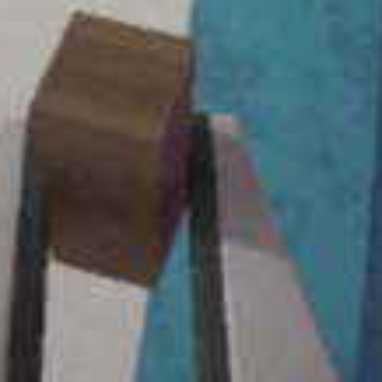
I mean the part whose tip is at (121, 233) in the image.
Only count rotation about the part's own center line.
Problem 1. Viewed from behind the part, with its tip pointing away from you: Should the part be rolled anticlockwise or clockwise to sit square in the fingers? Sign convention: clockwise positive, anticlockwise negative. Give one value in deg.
-19
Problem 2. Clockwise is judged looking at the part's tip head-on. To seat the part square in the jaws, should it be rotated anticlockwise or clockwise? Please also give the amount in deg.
19° clockwise
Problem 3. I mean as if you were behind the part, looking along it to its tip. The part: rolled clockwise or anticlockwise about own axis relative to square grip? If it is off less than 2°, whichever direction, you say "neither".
Clockwise
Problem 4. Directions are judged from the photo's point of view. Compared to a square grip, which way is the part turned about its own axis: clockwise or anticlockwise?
Clockwise
